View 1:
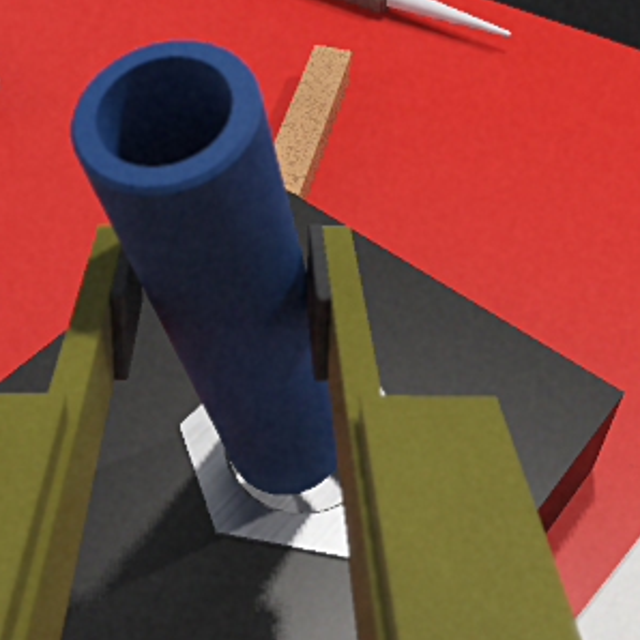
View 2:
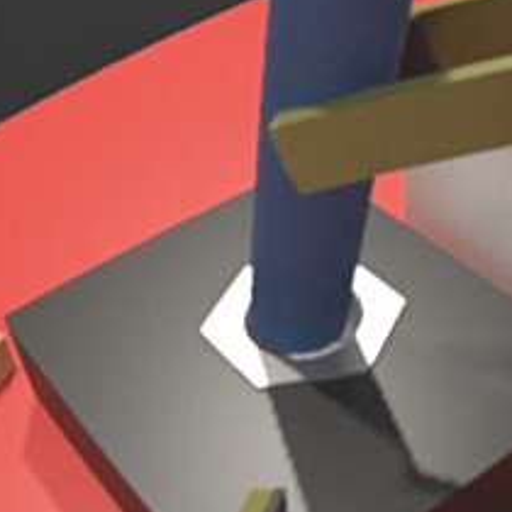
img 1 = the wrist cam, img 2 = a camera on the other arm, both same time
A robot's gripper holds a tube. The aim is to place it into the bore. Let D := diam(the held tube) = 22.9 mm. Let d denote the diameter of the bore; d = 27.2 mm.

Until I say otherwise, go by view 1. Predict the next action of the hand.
Swing the tube's rear end 9.2° to the right and 12.7° further from the camera, pivoting on its tip. Shift the tube 3 mm to the right. Then push it straight in.
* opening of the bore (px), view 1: (299, 446)
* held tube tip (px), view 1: (286, 436)
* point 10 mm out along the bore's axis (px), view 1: (301, 416)
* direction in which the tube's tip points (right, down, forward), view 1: [0.17, 0.58, 0.80]
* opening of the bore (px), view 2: (302, 314)
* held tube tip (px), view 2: (298, 312)
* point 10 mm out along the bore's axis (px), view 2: (298, 281)
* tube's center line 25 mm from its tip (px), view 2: (306, 241)
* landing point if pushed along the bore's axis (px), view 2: (300, 322)
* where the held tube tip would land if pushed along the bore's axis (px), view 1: (285, 445)
